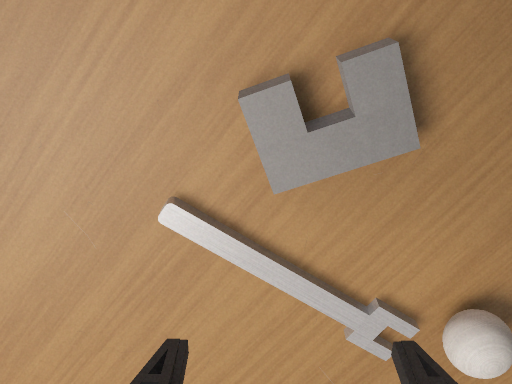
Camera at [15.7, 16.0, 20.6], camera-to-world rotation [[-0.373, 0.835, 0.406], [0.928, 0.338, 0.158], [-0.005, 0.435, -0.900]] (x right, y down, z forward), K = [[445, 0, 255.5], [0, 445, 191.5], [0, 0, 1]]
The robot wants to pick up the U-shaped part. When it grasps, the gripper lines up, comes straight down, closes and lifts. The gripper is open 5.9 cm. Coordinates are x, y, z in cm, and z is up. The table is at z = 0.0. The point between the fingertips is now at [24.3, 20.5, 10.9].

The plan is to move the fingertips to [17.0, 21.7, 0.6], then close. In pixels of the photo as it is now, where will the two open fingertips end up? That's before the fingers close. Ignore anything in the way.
[301, 61] and [436, 62]

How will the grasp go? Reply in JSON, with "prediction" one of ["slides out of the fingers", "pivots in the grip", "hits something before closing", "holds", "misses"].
{"prediction": "holds"}
